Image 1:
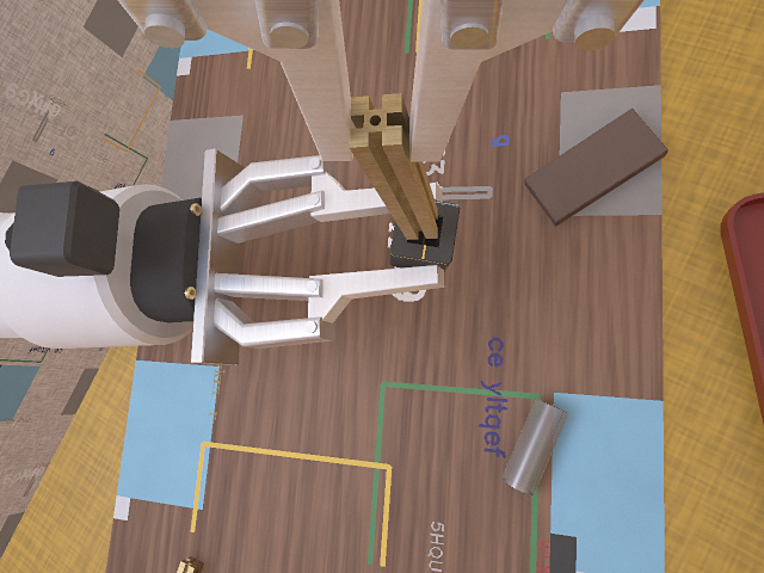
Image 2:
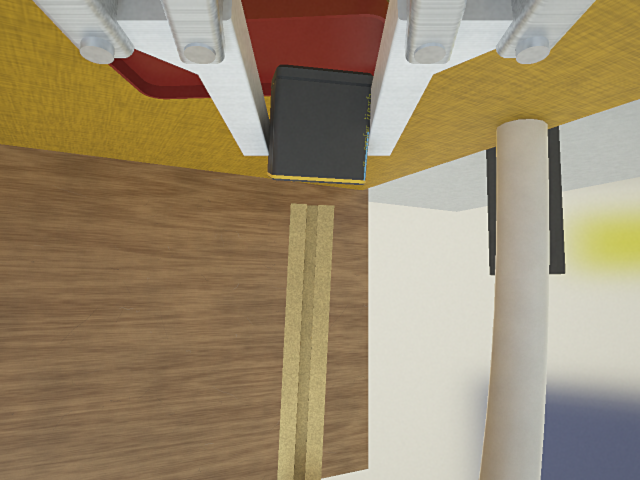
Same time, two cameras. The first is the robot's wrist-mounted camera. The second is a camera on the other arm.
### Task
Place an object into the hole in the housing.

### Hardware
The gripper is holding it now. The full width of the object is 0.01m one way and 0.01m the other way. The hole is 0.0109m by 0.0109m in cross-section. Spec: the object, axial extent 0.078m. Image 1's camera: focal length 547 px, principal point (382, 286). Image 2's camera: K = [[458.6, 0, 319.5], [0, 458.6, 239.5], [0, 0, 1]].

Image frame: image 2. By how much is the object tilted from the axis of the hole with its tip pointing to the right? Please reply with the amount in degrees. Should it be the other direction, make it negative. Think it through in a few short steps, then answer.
Tip at (312, 206)
50 mm back along its center line: (302, 414)
If it were straight, that would be at (300, 398)
The difference has a component of 2.6 px to the right
At about 4.01 px/mm, that's 2.6 / 4.01 = 0.6 mm
Its tail end leans asin(0.6 / 50) = 1° that way, so its tip points to the left
So: -1
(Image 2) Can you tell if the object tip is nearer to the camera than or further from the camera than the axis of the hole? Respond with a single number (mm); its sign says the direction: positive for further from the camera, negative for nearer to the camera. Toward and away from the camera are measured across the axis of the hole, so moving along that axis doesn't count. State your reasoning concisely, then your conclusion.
Image 2: tip at (312, 206), hole at (312, 180)
Image 1: tip at (422, 224), hole at (425, 229)
Let g be the gap along the axis, d the offset away from image 2's camera, and s the offset to the right in image 2
s ≈ 0.3 mm
In image 2 it looks 6.2 mm out along the axis: 1.0 g - 0.04 d = 6.2
In image 1 it looks -1.5 mm across the axis (right is positive): 0.96 d - 0.29 s = -1.5
Solving: g = 6.1 mm, d = -1.5 mm
So: -1.5
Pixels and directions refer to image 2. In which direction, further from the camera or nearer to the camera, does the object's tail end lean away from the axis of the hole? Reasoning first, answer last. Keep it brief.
Tip at (312, 206)
50 mm back along its center line: (302, 414)
If it were straight, that would be at (300, 398)
The difference has a component of 18.7 px nearer to the camera
At about 2.12 px/mm, that's 18.7 / 2.12 = 8.8 mm
Its tail end leans asin(8.8 / 50) = 10° that way, so its tip points further from the camera
So: nearer
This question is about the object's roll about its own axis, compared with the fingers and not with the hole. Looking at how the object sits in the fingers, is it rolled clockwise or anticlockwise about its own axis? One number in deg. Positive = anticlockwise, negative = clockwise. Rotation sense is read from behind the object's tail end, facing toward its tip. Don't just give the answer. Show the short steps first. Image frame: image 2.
Across its tip, its midline runs from (291, 205) to (333, 207)
Square in the fingers, that would run from (291, 205) to (333, 207)
So it's rolled about 0°
So: 0
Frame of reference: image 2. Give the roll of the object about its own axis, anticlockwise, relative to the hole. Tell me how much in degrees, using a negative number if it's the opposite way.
9
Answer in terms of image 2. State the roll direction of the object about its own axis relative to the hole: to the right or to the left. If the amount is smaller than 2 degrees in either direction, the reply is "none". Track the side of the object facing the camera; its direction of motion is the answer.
left
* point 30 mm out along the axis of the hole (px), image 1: (432, 205)
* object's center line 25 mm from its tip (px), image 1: (412, 202)
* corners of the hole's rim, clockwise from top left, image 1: (411, 211), (443, 216), (438, 247), (406, 242)
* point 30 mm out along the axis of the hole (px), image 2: (305, 300)
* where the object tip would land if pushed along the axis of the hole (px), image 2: (314, 180)
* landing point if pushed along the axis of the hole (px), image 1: (421, 228)
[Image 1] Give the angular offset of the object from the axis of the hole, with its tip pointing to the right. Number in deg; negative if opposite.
10
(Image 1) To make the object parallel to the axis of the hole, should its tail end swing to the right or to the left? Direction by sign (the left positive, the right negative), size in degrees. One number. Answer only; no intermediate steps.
-10
